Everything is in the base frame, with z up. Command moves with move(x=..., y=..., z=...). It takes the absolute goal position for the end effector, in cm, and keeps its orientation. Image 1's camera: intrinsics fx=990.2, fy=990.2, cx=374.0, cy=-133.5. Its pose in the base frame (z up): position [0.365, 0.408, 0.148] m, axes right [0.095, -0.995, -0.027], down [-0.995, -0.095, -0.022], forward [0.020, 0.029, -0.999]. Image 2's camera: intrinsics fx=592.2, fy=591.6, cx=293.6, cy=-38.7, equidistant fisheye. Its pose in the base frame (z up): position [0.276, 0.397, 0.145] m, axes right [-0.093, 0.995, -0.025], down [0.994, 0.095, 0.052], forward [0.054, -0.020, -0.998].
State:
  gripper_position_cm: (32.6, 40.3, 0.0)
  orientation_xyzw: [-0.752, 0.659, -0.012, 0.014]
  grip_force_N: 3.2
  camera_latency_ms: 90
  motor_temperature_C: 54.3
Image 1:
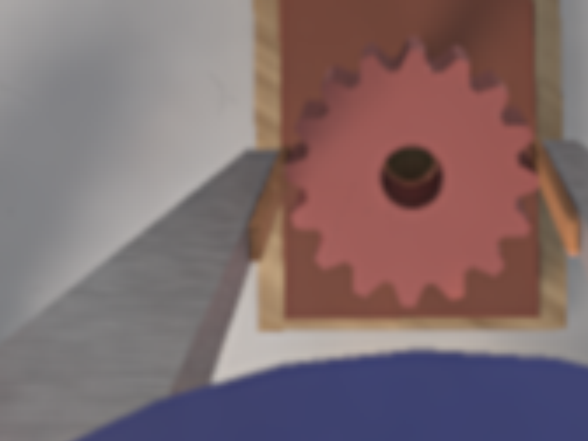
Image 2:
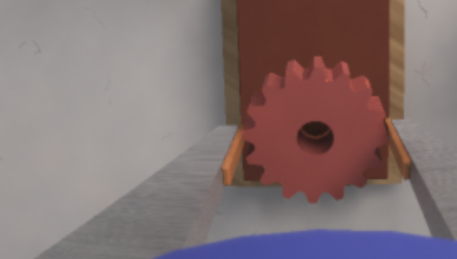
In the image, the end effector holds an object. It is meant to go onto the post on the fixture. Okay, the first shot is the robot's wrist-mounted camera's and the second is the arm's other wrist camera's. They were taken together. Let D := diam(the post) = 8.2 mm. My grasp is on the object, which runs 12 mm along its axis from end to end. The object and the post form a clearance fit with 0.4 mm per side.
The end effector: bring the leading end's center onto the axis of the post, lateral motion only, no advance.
move(x=32.6, y=40.3, z=0.0)

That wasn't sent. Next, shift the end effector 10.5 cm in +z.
move(x=32.6, y=40.3, z=10.5)
